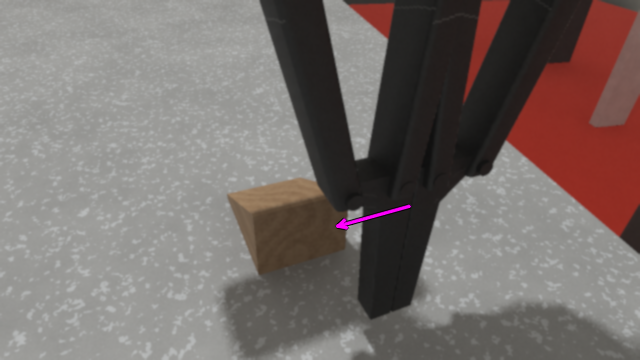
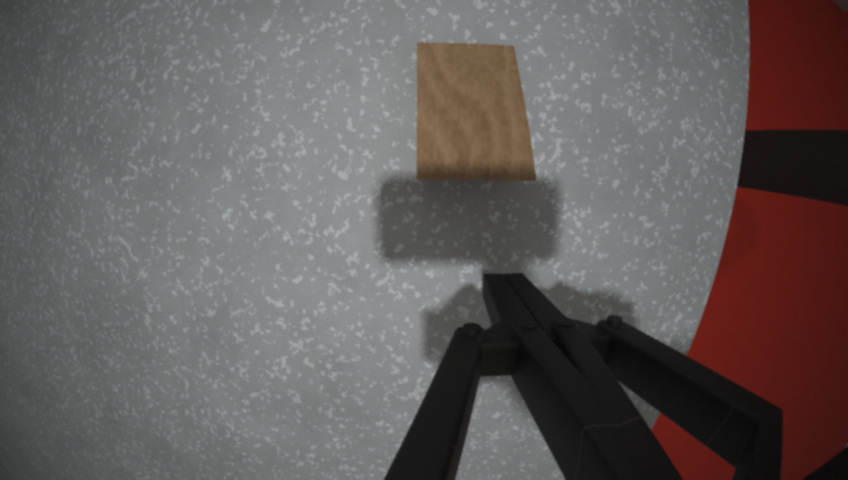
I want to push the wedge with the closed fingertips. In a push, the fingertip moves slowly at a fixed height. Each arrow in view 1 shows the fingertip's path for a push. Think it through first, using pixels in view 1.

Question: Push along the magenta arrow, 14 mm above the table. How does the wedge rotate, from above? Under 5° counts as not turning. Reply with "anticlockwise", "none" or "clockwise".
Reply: Center of mass: (287, 214)
Path: (409, 206) to (337, 226)
Looking along the push, its line passes 19 mm left of the center of mass.
Pushing on the left turns it clockwise.
Answer: clockwise
